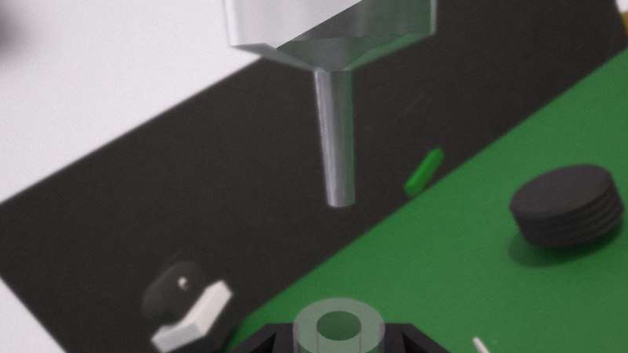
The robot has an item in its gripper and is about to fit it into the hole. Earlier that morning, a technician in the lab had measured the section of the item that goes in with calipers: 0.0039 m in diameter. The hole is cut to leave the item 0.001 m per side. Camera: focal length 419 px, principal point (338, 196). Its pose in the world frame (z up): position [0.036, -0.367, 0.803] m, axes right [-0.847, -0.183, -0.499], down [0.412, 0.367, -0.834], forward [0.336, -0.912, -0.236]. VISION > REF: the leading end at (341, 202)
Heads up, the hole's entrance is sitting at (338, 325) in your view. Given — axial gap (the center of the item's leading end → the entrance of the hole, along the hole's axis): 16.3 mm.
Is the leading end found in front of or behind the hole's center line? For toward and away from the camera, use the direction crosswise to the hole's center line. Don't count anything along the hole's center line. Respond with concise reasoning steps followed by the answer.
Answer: Leading end at (341, 202), hole at (338, 325)
Gap along the axis ≈ 16.3 mm
Pushed straight in, it lands at (340, 315)
Its miss has a component of 9.7 px away from the viewer
Scale that way ≈ 4.94 px/mm
Offset = 9.7 / 4.94 = 2.0 mm
Final answer: behind
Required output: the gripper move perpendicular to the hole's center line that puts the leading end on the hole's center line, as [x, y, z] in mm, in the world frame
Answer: [-0.1, 2.0, -0.1]
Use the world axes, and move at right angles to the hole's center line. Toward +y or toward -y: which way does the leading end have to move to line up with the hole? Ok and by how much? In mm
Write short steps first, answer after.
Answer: Move to the right ≈ -0.3 mm, along [-0.85, -0.18, -0.50]
Move away from the viewer ≈ -2.0 mm, along [0.15, -0.98, 0.09]
y: -0.3 × -0.18 + -2.0 × -0.98 = 2.0 mm
Final answer: +y, 2.0 mm
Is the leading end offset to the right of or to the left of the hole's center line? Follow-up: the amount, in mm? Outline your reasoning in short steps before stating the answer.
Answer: Leading end at (341, 202), hole at (338, 325)
Gap along the axis ≈ 16.3 mm
Pushed straight in, it lands at (340, 315)
Its miss has a component of 1.9 px to the right
Scale that way ≈ 7.64 px/mm
Offset = 1.9 / 7.64 = 0.2 mm
Final answer: right, 0.2 mm
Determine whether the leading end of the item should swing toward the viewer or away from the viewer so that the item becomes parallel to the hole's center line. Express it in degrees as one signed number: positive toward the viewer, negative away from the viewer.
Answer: -2
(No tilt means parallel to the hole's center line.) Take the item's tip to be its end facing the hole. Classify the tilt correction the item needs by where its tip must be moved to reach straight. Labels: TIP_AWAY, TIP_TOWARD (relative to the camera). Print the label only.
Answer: TIP_AWAY
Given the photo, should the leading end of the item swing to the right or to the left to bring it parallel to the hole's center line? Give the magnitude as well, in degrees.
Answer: left, 3 deg
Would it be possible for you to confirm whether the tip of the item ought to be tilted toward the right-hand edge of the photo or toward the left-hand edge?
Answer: It ought to be tilted toward the left-hand edge.
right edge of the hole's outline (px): (361, 325)
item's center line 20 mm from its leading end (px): (329, 19)
